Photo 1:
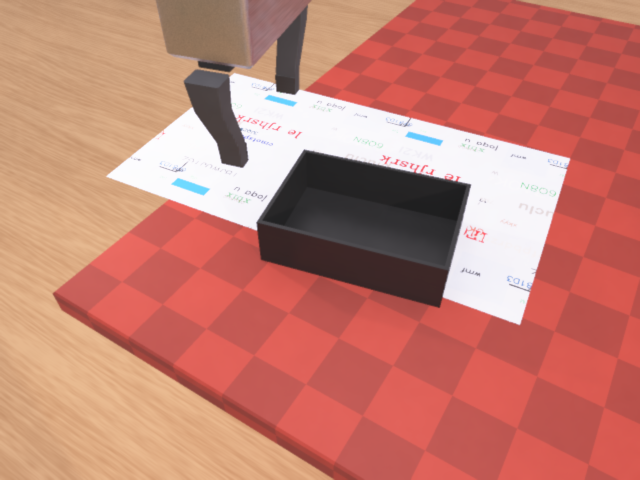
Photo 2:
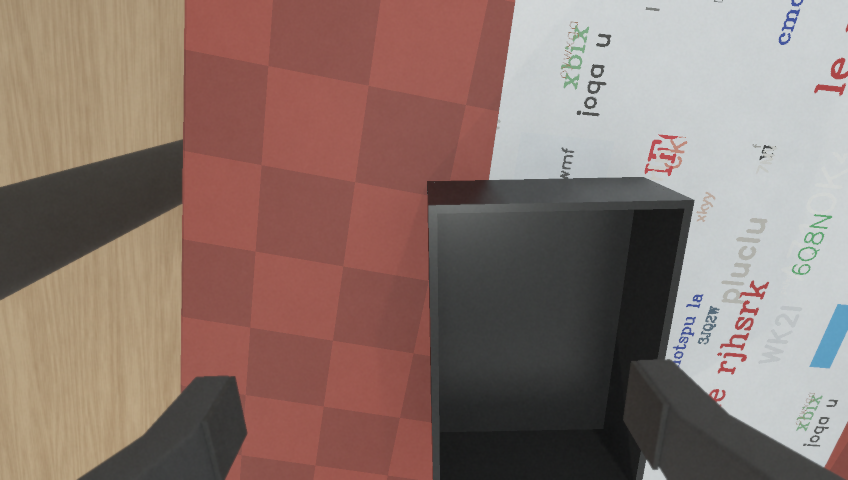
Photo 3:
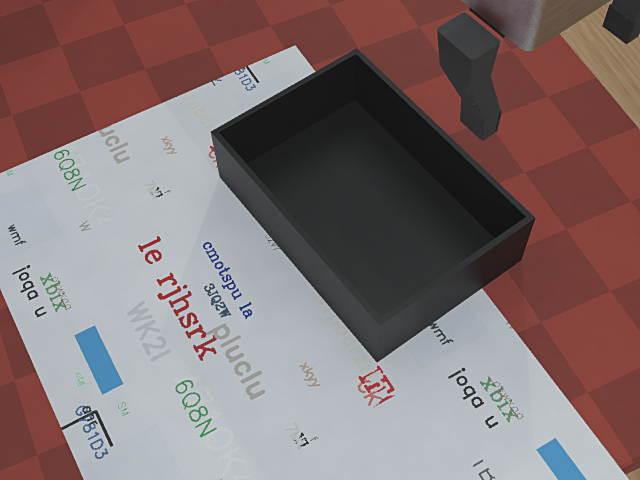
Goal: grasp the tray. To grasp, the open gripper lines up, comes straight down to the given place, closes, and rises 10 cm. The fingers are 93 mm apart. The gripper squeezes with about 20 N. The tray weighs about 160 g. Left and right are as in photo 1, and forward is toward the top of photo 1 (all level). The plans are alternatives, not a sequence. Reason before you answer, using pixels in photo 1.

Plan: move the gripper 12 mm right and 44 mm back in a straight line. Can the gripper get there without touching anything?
Path of the gripper's tip: (263, 123) to (275, 157)
Height above the table: 162 mm to 162 mm
Nothing is in the way.
Answer: Yes.

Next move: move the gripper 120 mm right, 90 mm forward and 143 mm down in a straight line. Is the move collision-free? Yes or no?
Path of the gripper's tip: (263, 123) to (392, 190)
Height above the table: 162 mm to 18 mm
Nothing is in the way.
Answer: Yes

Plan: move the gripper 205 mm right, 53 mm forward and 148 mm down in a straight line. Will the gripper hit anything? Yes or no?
Path of the gripper's tip: (263, 123) to (478, 216)
Height above the table: 162 mm to 14 mm
After 218 mm, a finger hits the tray at (454, 234).
Answer: Yes

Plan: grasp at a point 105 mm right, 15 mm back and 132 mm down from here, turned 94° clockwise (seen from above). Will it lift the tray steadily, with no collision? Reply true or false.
Open fingertips: (340, 241) and (437, 269)
Their height above the table: 29 mm
Way in: a finger hits the tray at (449, 248).
Answer: false

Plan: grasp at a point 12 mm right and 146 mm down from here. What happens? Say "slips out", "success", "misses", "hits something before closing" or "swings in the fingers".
Open fingertips: (270, 289) and (305, 222)
Their height above the table: 15 mm
Way in: clear.
The fingers overlap it by 36 mm from their tips.
Width at the pads: 3 mm
Once gripped, the pads press on it head-on.
Weight: about 160 g
Center of mass: (365, 227), 84 mm horizontally from the middle of where it's gripped
The pads can hold that.
Answer: success

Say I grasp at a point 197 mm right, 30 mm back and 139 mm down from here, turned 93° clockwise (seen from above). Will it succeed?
Open fingertips: (440, 258) and (543, 286)
Their height above the table: 22 mm
Way in: clear.
The fingers overlap it by 29 mm from their tips.
Width at the pads: 4 mm
Once gripped, the pads press on it head-on.
Weight: about 160 g
Center of mass: (365, 227), 90 mm horizontally from the middle of where it's gripped
The pads can hold that.
Answer: Yes.
